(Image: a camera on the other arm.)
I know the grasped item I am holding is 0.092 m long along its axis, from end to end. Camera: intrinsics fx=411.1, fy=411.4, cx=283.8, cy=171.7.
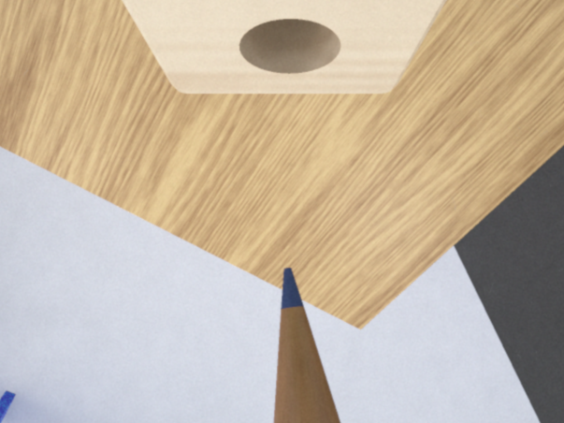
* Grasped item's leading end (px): (287, 268)
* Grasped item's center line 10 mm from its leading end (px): (298, 357)
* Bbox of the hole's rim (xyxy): [239, 18, 340, 73]
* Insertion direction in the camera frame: [0.00, -0.97, 0.25]
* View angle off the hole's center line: 59°
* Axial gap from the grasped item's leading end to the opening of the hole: 28.0 mm
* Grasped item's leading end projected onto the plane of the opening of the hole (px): (287, 60)

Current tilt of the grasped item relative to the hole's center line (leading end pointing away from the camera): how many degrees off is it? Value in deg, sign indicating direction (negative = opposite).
7

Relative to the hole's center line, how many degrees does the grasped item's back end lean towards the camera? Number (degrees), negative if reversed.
7

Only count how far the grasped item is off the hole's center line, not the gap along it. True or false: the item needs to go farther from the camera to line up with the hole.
False

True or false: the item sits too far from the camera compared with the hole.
True
